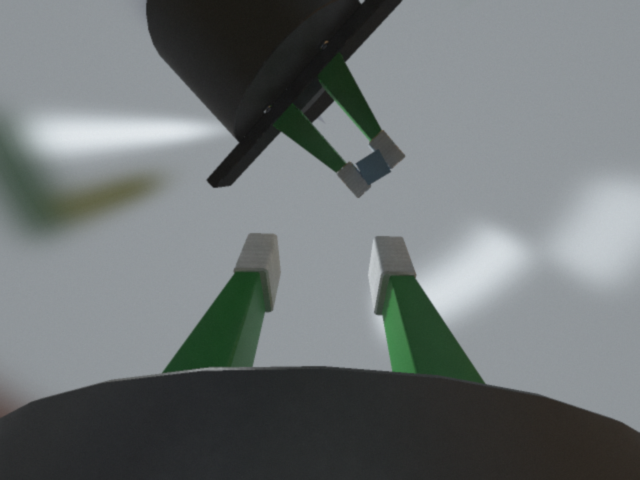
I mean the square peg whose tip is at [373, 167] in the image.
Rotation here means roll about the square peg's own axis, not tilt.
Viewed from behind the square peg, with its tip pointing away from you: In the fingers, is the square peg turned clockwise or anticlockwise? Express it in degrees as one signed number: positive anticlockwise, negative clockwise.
11

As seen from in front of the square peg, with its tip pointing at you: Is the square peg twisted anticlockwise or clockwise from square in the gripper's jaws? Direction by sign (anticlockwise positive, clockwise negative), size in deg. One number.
-11
